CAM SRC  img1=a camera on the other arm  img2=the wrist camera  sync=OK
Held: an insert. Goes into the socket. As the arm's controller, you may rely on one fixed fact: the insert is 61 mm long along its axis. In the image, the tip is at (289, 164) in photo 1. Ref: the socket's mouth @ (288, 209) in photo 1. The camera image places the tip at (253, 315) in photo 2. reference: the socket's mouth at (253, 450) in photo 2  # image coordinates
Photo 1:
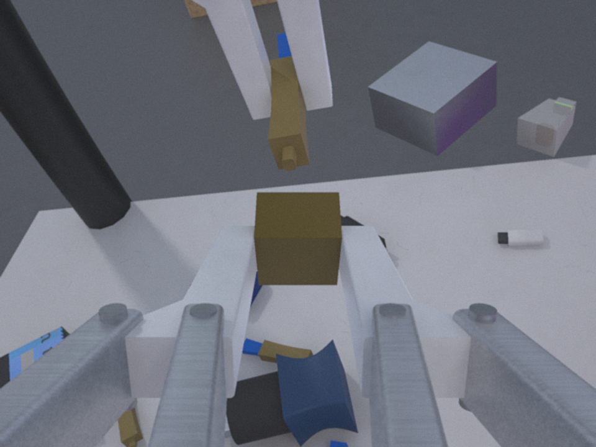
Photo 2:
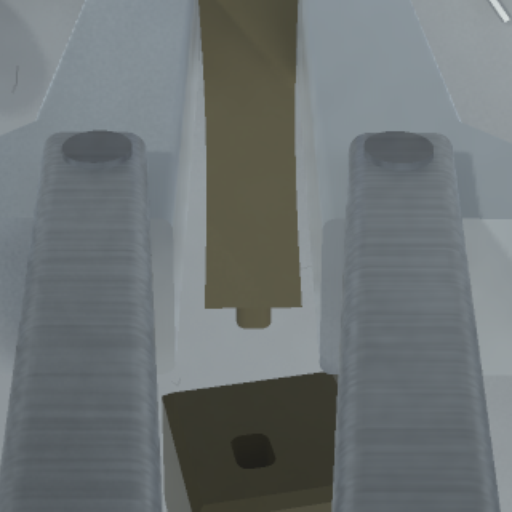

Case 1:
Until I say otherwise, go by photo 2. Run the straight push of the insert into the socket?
No. Twist the insert 12.5 deg counterclockwise, as seen from its back end. Then slide it straight in.
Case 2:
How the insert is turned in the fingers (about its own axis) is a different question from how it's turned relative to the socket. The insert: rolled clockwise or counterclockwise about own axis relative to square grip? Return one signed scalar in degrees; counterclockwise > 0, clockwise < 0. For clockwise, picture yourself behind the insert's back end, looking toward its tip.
0.0
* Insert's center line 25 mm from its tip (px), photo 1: (289, 109)
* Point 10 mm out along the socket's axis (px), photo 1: (288, 182)
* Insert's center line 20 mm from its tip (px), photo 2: (251, 147)
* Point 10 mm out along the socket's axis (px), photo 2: (253, 374)
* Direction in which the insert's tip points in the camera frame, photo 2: [0.02, 0.95, 0.33]
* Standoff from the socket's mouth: 17.2 mm
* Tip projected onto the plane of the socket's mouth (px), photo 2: (253, 449)
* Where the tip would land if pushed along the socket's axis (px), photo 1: (288, 209)
